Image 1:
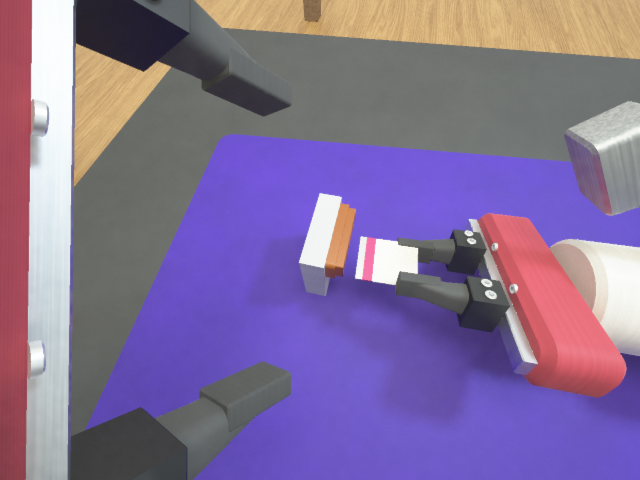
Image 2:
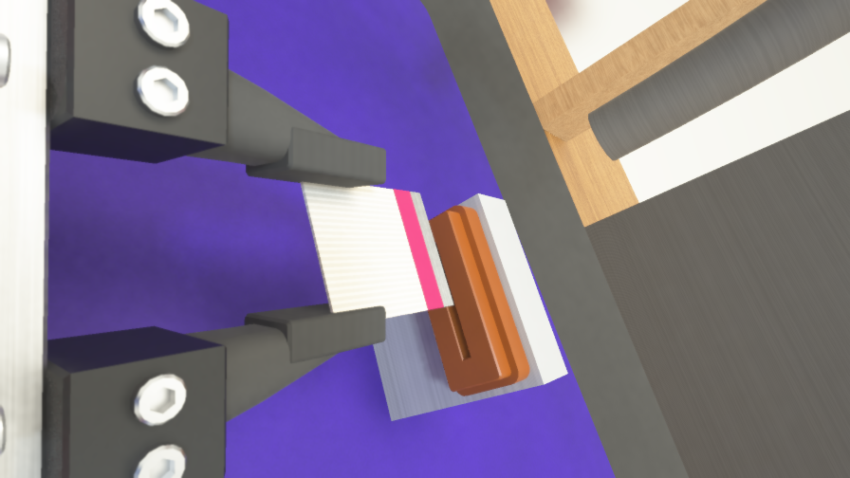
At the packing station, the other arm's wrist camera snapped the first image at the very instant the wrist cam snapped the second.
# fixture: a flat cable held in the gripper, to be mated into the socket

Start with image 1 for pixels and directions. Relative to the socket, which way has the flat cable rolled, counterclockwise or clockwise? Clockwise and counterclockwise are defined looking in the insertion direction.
clockwise
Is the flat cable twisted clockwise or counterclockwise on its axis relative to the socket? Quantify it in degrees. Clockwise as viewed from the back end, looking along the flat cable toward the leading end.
2 degrees clockwise
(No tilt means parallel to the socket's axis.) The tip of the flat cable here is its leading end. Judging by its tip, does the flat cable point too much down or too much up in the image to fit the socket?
down
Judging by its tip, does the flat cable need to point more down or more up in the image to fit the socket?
up
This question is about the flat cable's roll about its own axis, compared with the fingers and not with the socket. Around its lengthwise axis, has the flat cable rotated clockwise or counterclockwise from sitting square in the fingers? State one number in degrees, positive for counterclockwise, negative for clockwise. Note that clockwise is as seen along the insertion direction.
21
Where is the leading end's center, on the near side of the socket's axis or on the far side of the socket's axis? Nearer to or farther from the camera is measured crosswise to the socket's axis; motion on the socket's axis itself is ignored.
near side
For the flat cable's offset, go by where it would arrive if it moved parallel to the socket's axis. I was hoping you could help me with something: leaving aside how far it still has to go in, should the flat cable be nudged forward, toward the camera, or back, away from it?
back
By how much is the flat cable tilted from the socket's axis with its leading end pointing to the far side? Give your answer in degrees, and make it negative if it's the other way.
-1
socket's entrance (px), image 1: (349, 242)
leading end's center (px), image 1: (358, 256)
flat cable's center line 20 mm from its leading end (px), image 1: (390, 261)
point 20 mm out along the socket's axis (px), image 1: (379, 248)
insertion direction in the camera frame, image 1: [-0.97, -0.19, 0.16]
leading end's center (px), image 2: (434, 248)
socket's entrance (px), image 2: (448, 299)
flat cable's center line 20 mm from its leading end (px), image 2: (378, 248)
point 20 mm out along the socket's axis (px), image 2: (396, 303)
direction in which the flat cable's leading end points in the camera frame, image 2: [0.62, 0.01, 0.79]
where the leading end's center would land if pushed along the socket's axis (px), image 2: (452, 249)
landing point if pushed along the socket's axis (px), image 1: (346, 254)
